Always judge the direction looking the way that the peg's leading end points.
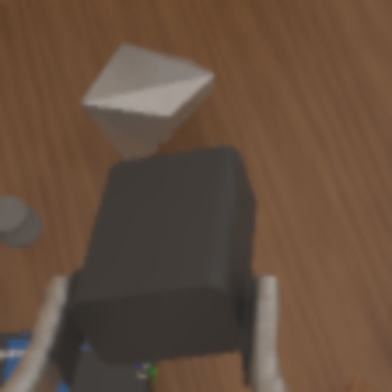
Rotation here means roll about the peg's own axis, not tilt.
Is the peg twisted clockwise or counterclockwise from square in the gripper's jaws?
Counterclockwise
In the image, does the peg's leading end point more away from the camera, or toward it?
Away
